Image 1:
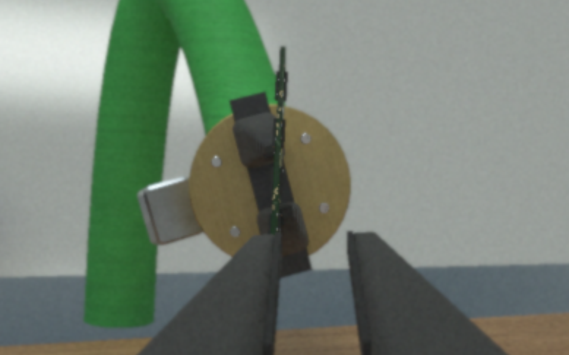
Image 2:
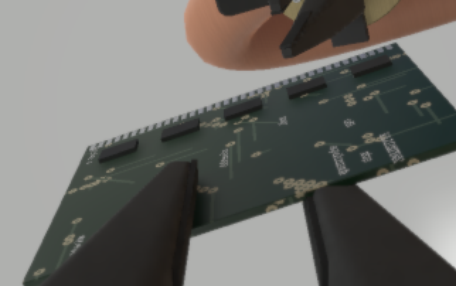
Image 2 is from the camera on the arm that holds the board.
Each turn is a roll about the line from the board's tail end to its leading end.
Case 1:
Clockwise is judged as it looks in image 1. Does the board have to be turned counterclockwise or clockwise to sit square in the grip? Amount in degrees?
18° counterclockwise

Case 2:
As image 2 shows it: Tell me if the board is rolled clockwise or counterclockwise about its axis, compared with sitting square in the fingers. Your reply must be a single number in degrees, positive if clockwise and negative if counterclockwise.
-18

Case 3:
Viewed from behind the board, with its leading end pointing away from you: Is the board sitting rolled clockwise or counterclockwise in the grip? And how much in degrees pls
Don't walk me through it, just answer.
18° counterclockwise
